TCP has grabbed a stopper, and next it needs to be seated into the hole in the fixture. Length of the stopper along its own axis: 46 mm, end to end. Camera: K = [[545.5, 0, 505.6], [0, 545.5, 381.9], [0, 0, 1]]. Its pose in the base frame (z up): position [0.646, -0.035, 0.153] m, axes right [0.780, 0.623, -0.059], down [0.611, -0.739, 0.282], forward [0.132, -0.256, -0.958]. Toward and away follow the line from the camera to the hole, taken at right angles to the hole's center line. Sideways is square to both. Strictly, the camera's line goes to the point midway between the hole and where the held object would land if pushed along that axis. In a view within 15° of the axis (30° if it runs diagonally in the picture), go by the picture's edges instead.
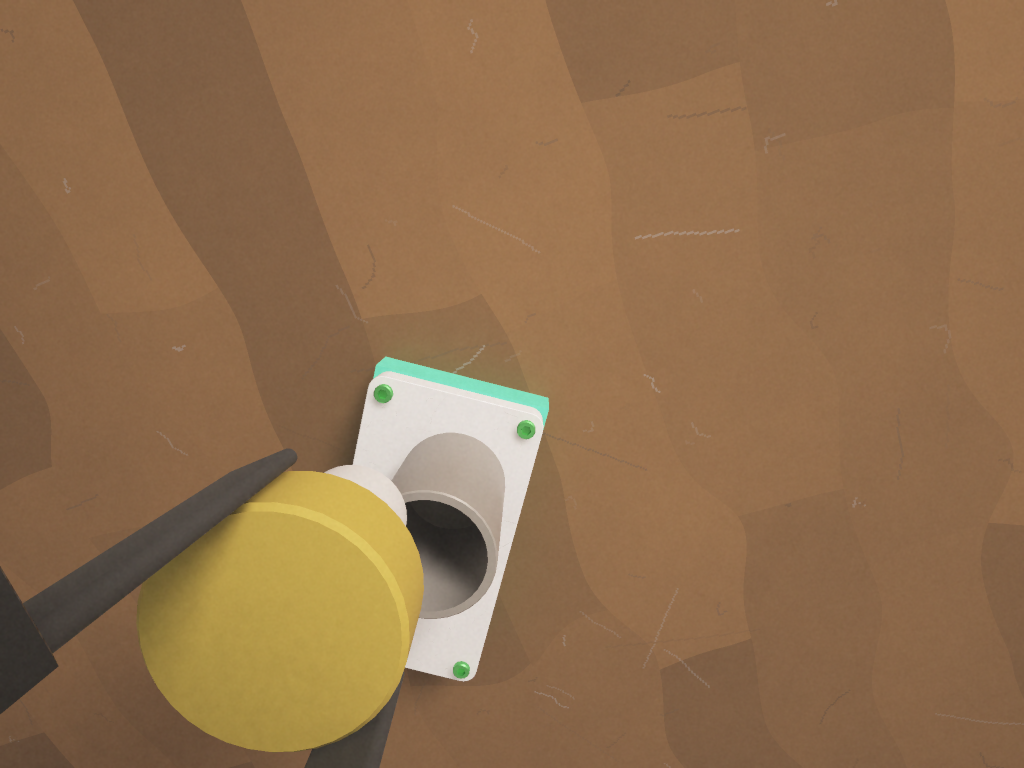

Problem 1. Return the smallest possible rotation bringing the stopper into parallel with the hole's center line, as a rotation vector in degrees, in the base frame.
[4, 0, 0]
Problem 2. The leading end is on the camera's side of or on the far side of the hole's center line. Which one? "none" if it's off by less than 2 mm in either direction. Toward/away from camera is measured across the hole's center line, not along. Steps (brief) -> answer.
Leading end at (354, 515), hole at (426, 557)
Gap along the axis ≈ 6.3 mm
Pushed straight in, it lands at (362, 504)
Its miss has a component of 19.5 px towards the camera
Scale that way ≈ 3.68 px/mm
Offset = 19.5 / 3.68 = 5.3 mm
Final answer: camera's side
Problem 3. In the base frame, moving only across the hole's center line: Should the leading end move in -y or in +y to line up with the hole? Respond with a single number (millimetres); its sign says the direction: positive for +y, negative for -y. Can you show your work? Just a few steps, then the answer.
Move right ≈ 20.2 mm, along [0.98, 0.21, 0.02]
Move away from the camera ≈ 5.3 mm, along [0.21, -0.98, 0.08]
y: 20.2 × 0.21 + 5.3 × -0.98 = -1.0 mm
Final answer: -1.0
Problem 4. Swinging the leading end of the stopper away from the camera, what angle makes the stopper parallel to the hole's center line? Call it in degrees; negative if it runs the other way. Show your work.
If it were straight, the stopper would be seen about 31° from end-on
It's seen about 27° from end-on
Its rear end leans 31 - 27 = 4° towards the camera, so its leading end points away from the camera
Final answer: -4
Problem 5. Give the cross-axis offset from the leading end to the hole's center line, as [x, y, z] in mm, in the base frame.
[20.8, -1.0, 0.8]
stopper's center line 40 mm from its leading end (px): (286, 613)
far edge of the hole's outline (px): (401, 605)
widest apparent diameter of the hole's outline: 122 px
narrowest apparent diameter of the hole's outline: 110 px
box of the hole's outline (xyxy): [366, 500, 487, 611]
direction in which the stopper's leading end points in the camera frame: [0.00, -0.15, 0.99]
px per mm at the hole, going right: 4.0
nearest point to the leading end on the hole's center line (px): (422, 570)
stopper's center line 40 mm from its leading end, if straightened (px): (277, 625)
